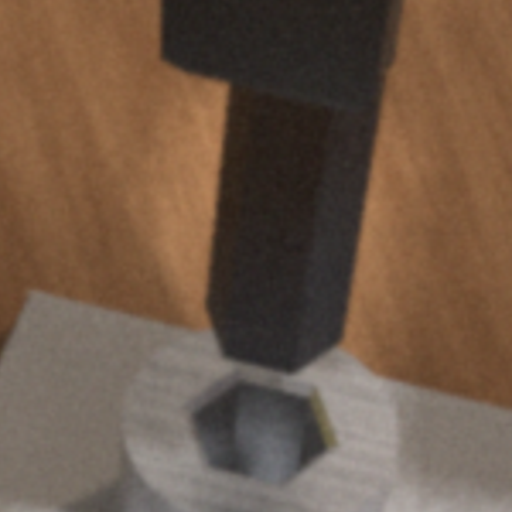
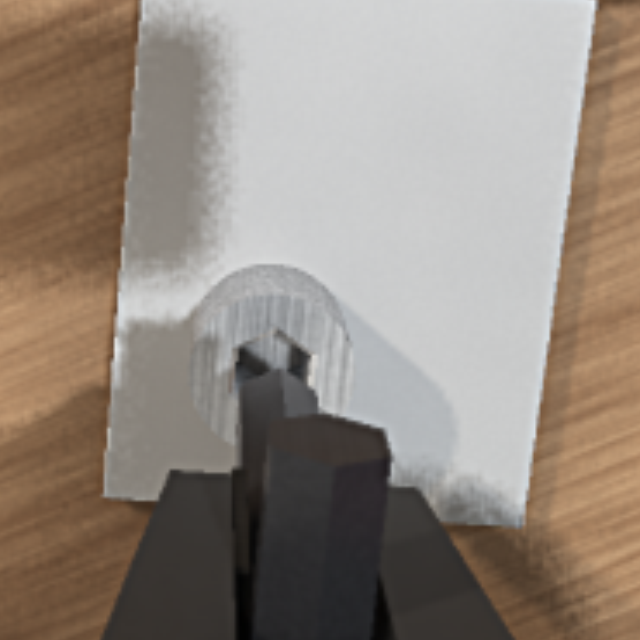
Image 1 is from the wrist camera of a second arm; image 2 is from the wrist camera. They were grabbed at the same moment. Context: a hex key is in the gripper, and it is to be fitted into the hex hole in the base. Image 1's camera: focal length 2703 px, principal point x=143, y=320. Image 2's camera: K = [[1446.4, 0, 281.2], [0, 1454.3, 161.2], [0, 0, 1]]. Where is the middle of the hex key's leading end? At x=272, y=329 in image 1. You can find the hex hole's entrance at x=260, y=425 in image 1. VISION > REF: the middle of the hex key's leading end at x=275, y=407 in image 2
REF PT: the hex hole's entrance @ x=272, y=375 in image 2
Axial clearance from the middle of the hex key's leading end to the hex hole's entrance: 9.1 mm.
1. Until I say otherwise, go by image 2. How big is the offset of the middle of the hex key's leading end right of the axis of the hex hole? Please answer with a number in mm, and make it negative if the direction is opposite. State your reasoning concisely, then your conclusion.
Tip at x=275, y=407, hex hole at x=272, y=375
Gap along the axis ≈ 9.1 mm
Pushed straight in, it lands at x=272, y=374
Its miss has a component of 0.5 px right
Scale that way ≈ 9.36 px/mm
Offset = 0.5 / 9.36 = 0.1 mm
Answer: 0.1

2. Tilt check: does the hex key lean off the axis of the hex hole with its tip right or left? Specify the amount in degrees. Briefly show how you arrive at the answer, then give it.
Tip at x=275, y=407
30 mm back along its center line: x=289, y=545
If it were straight, that would be at x=289, y=547
The difference has a component of 0.3 px right
At about 12.44 px/mm, that's 0.3 / 12.44 = 0.0 mm
Its tail end leans asin(0.0 / 30) = 0° that way
Answer: 0 deg

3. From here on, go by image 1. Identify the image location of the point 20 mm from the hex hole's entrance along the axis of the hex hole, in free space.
x=288, y=203

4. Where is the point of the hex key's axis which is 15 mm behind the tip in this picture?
x=296, y=153

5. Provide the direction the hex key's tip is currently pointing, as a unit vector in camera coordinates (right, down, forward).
[-0.06, 0.68, 0.73]

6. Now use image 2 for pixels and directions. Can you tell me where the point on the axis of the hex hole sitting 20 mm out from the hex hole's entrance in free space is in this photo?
x=279, y=451

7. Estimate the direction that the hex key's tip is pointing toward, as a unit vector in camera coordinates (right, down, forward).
[-0.04, -0.21, 0.98]

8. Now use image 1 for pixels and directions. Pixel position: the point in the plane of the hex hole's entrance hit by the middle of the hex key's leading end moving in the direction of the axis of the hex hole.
x=260, y=425
